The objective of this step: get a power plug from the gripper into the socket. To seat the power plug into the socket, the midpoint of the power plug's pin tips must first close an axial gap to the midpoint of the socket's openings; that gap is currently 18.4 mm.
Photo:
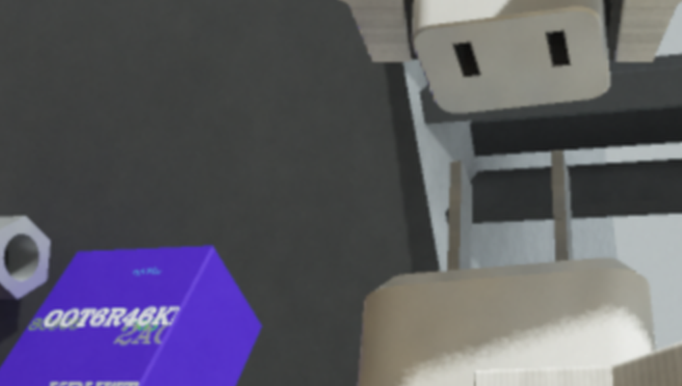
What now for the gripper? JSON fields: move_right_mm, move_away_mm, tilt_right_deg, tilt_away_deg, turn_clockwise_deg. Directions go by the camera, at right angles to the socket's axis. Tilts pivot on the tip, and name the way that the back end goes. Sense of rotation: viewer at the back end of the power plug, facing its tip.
{"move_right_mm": 0.4, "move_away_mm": -0.1, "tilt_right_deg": 0, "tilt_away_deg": 0, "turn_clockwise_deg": 0}

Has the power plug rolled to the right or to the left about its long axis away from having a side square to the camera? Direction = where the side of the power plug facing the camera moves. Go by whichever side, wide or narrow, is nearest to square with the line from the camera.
Left
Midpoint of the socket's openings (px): [512, 54]
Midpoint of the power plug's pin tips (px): [510, 167]
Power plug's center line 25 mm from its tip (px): [512, 354]
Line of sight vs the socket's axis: 50°
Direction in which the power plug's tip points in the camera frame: [-0.01, -0.85, 0.53]
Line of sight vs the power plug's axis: 57°
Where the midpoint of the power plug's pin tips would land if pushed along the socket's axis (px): [509, 55]
